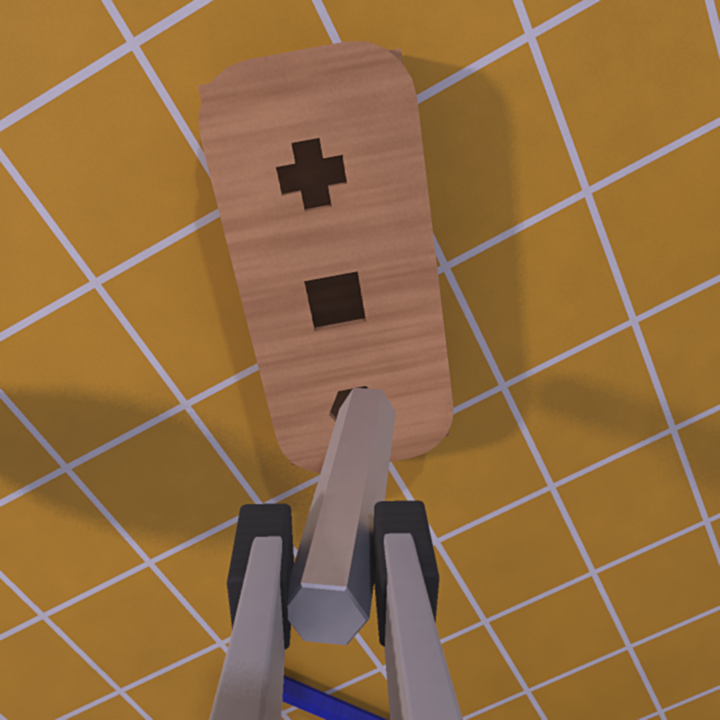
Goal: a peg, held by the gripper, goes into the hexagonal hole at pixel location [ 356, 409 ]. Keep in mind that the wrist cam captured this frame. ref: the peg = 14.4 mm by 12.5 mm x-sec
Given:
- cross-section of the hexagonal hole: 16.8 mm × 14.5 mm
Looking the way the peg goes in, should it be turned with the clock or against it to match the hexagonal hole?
Against it

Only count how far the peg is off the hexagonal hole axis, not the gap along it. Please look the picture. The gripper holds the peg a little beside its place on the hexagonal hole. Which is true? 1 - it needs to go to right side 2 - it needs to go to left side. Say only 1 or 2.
2

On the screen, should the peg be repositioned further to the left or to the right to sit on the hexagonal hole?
It should be repositioned further to the left.

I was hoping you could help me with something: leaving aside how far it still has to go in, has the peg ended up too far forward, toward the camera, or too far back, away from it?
forward

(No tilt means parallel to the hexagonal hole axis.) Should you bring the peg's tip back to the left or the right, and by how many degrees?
The left, 12°

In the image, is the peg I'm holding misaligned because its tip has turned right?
Yes
